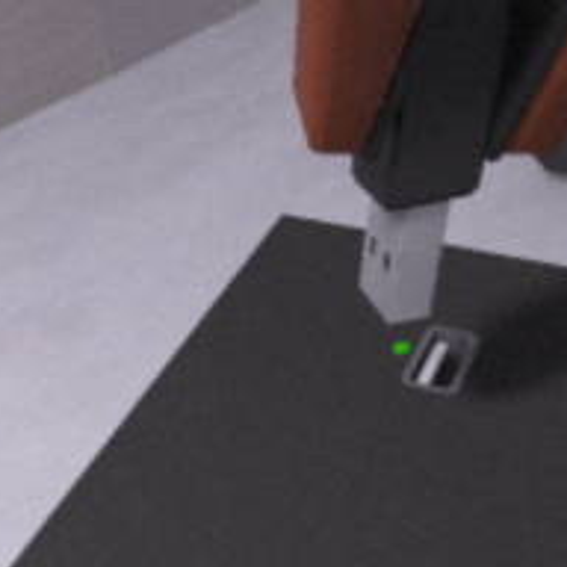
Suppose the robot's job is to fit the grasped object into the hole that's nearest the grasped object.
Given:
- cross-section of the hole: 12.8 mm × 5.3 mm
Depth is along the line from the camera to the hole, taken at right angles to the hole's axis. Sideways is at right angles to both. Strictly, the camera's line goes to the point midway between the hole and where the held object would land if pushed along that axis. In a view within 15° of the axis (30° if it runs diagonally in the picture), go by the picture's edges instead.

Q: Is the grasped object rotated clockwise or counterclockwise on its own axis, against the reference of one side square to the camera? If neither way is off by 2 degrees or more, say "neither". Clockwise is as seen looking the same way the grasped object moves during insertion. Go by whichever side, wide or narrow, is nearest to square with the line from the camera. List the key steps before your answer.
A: Across its tip, its midline runs from (372, 305) to (412, 298)
Square to the camera, that would run from (372, 303) to (413, 300)
So it's rolled about 19° counterclockwise
Final answer: Counterclockwise
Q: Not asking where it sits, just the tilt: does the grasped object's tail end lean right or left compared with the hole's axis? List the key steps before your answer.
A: Tip at (392, 302)
20 mm back along its center line: (424, 94)
If it were straight, that would be at (459, 101)
The difference has a component of 37.8 px left
At about 10.77 px/mm, that's 37.8 / 10.77 = 3.5 mm
Its tail end leans asin(3.5 / 20) = 10° that way, so its tip points right
Final answer: Left
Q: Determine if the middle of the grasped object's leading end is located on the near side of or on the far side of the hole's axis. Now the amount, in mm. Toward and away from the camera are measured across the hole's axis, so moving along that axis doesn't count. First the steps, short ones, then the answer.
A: Tip at (392, 302), hole at (441, 358)
Gap along the axis ≈ 14.0 mm
Pushed straight in, it lands at (358, 404)
Its miss has a component of 61.1 px to the near side
Scale that way ≈ 4.61 px/mm
Offset = 61.1 / 4.61 = 13.3 mm
Final answer: Near side, 13.3 mm
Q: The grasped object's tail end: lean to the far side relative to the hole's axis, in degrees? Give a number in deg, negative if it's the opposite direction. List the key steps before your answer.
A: If it were straight, the grasped object would be seen about 61° from end-on
It's seen about 68° from end-on
Its tail end leans 68 - 61 = 7° to the far side, so its tip points to the near side
Final answer: 7
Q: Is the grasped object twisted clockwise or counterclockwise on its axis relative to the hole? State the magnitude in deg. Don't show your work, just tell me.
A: Counterclockwise, 31 degrees
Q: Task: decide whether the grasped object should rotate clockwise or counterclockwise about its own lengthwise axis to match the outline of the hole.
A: Clockwise
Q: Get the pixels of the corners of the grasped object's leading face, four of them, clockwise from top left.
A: (358, 287), (397, 279), (430, 318), (387, 326)
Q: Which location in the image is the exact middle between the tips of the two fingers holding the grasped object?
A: (417, 125)
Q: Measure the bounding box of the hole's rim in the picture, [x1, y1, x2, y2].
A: [407, 329, 474, 390]
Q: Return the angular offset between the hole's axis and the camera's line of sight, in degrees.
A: 58 degrees
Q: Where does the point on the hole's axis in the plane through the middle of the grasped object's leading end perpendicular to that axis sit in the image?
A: (484, 255)
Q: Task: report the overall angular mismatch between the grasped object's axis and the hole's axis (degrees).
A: 12 degrees
